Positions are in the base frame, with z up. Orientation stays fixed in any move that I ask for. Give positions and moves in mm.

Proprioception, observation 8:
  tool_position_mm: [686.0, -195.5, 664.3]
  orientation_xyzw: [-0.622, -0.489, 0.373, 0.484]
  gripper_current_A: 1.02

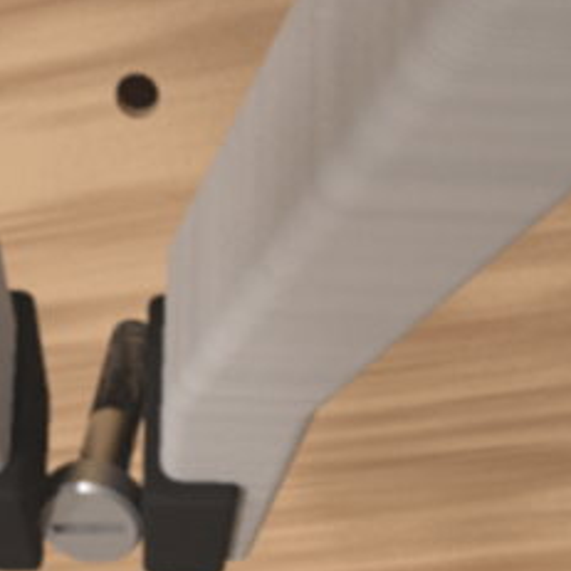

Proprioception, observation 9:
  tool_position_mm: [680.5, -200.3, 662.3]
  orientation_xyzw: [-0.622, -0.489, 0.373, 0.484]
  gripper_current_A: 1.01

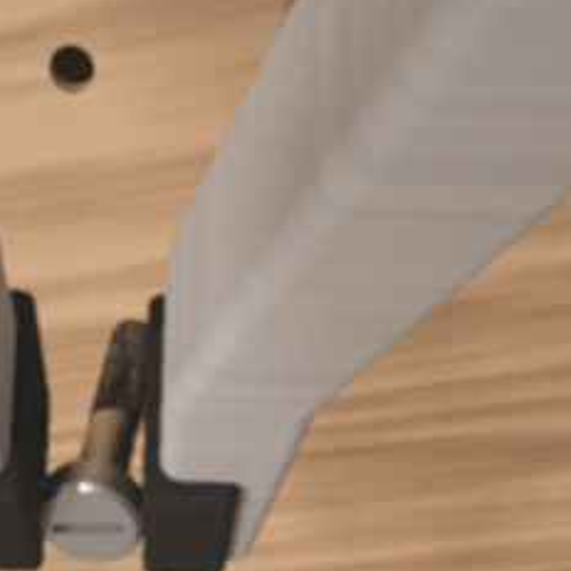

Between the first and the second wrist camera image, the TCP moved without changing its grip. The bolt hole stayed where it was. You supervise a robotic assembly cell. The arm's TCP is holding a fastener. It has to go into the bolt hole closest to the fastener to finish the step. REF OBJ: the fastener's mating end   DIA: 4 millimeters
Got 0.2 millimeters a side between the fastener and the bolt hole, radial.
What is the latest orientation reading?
[-0.622, -0.489, 0.373, 0.484]

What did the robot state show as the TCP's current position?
[680.5, -200.3, 662.3]

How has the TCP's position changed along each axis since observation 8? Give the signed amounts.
[-5.5, -4.8, -2.0]
